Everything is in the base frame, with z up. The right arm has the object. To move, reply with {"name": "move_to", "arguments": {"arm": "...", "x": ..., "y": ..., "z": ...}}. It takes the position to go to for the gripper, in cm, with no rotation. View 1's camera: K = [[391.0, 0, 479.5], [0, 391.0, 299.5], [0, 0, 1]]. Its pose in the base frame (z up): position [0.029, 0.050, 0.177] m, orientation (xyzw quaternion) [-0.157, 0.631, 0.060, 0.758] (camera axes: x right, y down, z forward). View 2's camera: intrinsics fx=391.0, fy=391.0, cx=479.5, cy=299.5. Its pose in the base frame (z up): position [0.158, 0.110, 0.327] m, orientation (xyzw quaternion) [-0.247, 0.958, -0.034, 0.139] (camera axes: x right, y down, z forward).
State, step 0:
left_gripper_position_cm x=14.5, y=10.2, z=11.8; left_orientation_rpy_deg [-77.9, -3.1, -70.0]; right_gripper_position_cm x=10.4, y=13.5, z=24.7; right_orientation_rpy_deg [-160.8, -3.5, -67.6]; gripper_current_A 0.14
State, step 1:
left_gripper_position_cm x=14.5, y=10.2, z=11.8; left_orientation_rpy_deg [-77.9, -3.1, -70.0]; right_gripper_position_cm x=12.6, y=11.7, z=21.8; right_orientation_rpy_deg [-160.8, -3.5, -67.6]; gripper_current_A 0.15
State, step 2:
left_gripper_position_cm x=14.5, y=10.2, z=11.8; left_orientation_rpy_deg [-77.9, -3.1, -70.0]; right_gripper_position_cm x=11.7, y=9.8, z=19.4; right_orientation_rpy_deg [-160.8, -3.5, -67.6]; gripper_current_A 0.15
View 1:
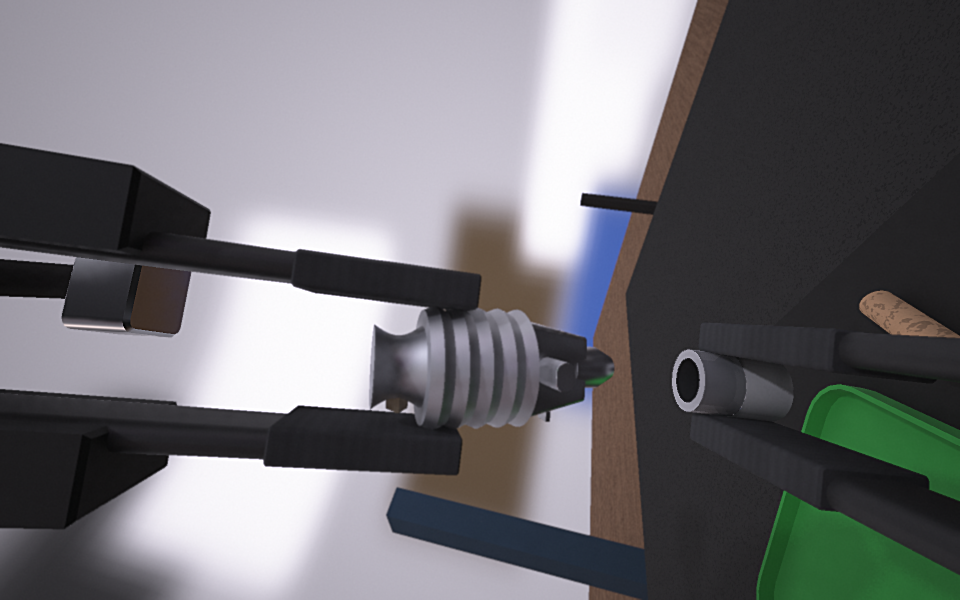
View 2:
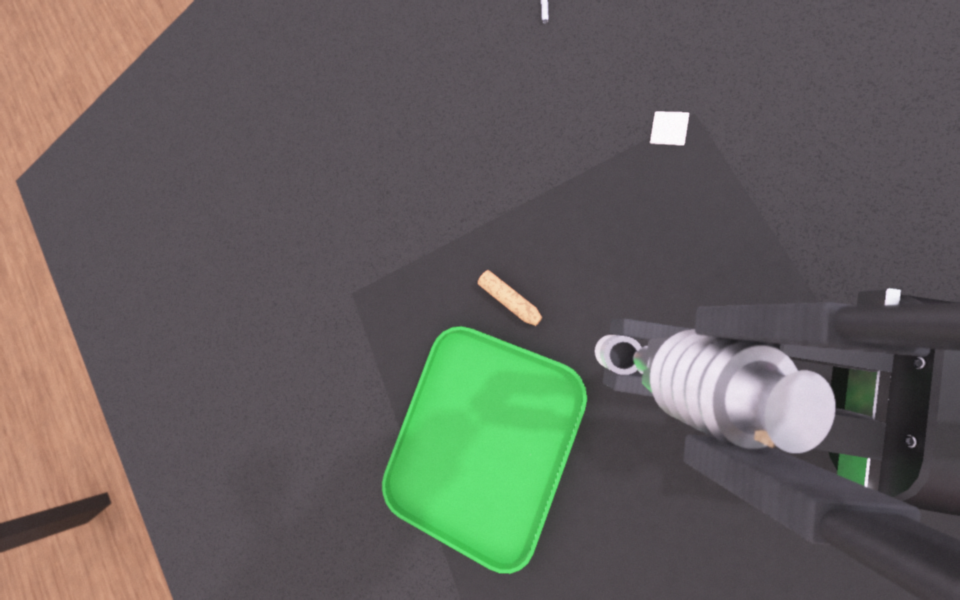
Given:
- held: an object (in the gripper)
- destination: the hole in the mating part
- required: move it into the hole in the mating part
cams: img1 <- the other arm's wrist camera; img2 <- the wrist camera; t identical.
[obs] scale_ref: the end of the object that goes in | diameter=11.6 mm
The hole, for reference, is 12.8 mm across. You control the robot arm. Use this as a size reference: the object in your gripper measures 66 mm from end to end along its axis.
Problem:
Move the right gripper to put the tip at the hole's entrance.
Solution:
{"name": "move_to", "arguments": {"arm": "right", "x": 12.1, "y": 9.9, "z": 17.0}}
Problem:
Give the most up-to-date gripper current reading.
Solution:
0.15 A
